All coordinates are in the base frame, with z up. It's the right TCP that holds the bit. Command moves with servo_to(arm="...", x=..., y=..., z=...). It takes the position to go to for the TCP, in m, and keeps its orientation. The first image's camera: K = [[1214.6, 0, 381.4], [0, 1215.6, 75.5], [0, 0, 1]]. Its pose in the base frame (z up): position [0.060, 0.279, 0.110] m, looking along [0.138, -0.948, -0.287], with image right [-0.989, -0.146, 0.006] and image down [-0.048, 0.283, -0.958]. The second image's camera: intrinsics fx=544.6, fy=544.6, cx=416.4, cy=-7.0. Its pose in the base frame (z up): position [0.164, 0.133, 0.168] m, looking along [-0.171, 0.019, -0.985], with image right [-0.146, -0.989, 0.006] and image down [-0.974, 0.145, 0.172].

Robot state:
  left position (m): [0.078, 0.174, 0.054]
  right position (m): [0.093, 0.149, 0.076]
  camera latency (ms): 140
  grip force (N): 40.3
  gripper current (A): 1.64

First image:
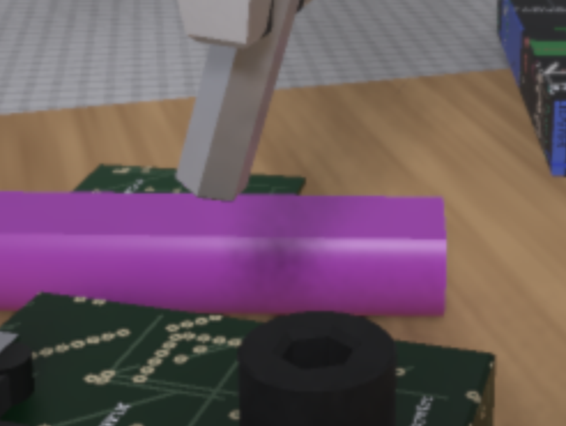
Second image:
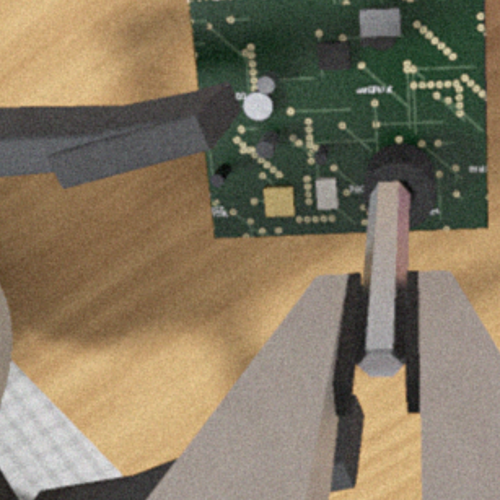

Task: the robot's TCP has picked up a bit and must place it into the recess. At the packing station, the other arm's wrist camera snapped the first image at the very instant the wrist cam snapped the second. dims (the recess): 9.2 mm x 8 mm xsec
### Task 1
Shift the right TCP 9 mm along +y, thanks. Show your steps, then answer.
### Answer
Now at [0.093, 0.149, 0.076]
Move by [0.000, 0.009, 0.000]
x: 0.093 + 0.000 = 0.093
y: 0.149 + 0.009 = 0.158
z: 0.076 + 0.000 = 0.076
Answer: servo_to(arm="right", x=0.093, y=0.158, z=0.076)
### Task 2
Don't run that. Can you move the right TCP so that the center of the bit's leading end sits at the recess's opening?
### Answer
servo_to(arm="right", x=0.080, y=0.149, z=0.056)
